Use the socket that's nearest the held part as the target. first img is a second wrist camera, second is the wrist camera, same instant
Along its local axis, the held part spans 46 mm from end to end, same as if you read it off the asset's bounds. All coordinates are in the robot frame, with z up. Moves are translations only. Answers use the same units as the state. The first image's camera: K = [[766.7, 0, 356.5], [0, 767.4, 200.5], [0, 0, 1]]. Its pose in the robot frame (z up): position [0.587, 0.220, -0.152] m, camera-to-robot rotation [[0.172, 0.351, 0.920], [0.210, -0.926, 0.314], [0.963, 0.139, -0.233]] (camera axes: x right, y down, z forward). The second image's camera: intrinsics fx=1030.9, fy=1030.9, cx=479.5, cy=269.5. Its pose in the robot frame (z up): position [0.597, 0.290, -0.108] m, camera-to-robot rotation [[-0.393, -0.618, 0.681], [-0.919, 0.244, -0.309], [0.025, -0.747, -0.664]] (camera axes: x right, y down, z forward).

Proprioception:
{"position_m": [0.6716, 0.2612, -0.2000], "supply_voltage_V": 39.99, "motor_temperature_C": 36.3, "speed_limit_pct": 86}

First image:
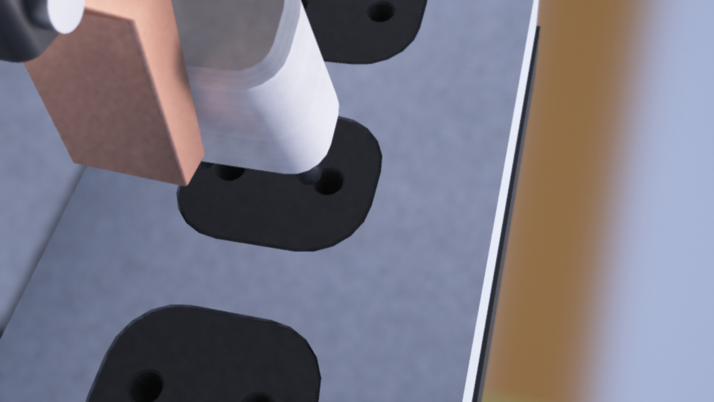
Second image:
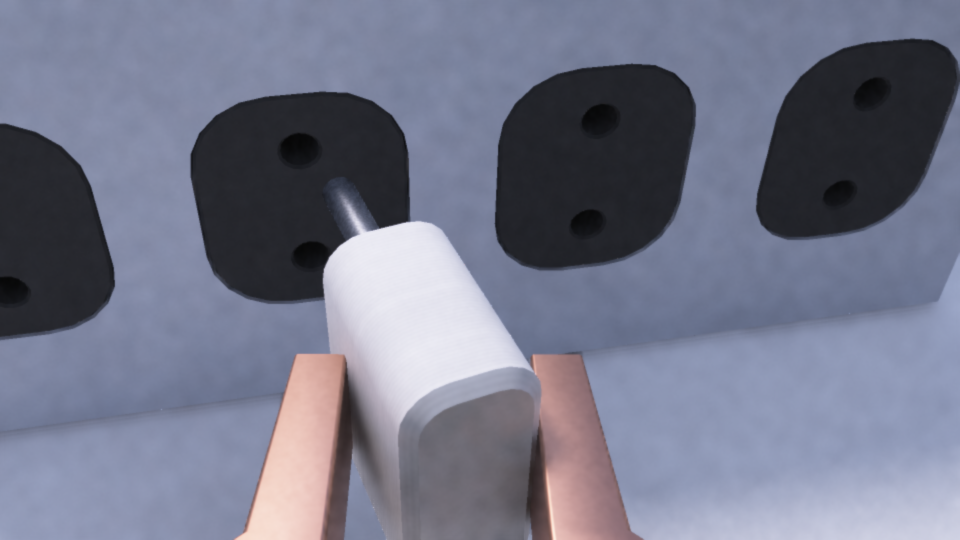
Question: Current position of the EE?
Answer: [0.6716, 0.2612, -0.2000]
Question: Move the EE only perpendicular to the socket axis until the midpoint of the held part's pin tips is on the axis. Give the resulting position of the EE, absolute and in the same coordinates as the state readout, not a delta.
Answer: [0.6724, 0.2652, -0.1993]
